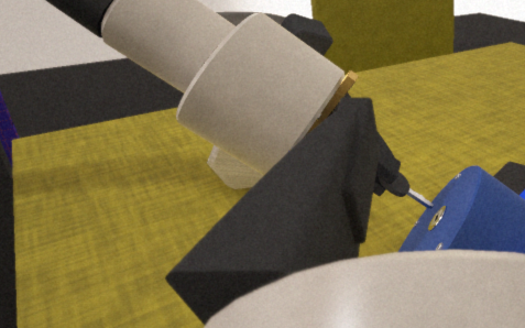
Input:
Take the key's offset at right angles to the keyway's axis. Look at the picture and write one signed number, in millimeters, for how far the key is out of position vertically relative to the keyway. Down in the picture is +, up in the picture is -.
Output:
-4.3 mm

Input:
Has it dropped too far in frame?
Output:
No

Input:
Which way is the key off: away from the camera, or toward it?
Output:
away

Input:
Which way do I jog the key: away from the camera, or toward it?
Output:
toward
